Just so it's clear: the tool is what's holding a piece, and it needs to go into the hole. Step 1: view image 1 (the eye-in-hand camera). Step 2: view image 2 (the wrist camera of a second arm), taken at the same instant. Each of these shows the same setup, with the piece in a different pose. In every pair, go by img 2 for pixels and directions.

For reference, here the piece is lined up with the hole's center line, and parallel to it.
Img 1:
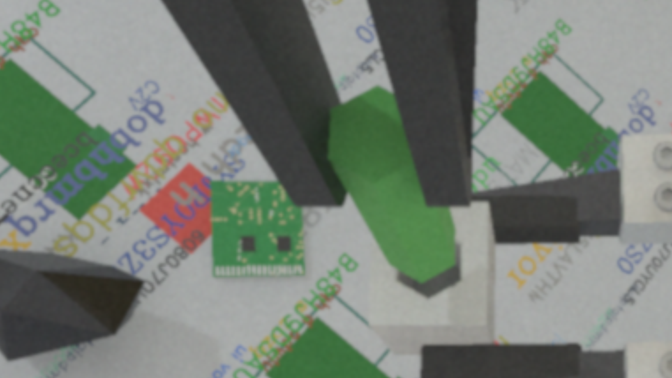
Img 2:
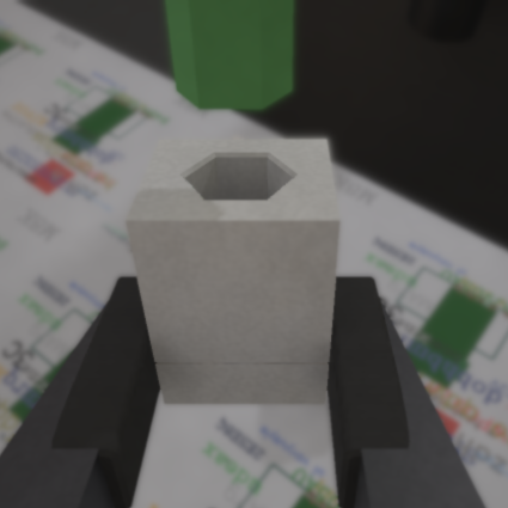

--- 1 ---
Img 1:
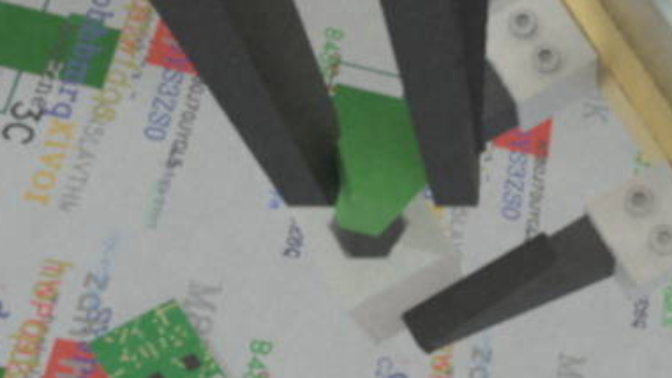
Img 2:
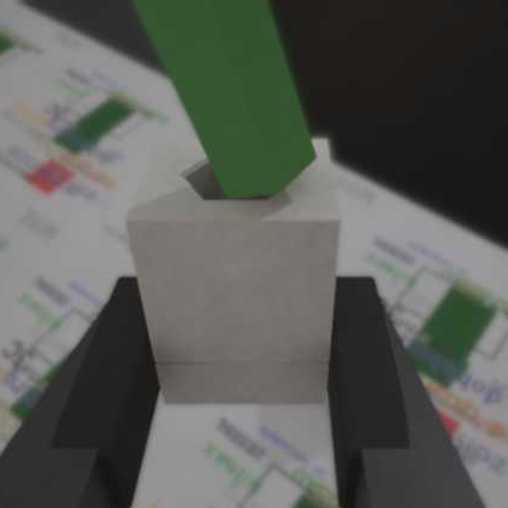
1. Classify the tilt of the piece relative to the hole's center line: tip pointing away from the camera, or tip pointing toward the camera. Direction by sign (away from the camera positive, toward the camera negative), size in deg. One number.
4.7
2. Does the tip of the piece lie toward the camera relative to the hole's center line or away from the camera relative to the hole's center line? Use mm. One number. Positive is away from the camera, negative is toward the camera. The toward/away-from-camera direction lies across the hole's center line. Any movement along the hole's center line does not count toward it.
-1.8
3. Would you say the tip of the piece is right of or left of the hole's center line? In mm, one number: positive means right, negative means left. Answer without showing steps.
2.9
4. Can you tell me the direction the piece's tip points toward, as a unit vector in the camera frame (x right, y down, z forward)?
[0.31, 0.68, 0.67]
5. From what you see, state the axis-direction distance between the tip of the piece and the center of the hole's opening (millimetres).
1.8 mm
